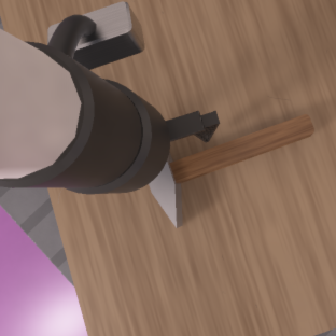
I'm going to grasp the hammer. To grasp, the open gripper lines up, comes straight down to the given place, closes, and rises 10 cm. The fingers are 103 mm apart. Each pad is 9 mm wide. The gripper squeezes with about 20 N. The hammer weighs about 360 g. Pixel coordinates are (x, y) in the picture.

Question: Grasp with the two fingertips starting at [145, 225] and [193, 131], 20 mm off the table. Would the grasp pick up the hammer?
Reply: Yes.
